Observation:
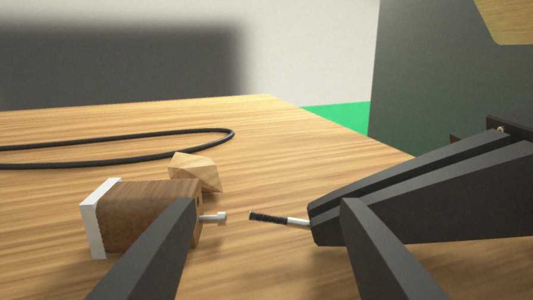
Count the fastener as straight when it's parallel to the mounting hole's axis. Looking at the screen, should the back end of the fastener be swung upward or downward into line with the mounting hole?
upward
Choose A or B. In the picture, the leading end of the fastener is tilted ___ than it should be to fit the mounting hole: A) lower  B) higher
B
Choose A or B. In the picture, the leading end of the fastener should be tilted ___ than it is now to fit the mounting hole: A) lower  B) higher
A
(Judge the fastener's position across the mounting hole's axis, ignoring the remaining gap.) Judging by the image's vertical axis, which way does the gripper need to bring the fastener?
Up
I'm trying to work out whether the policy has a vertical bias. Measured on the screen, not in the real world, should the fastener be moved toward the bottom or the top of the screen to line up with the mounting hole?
Top
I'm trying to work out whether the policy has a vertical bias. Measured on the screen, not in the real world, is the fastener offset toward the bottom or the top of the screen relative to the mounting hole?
Bottom
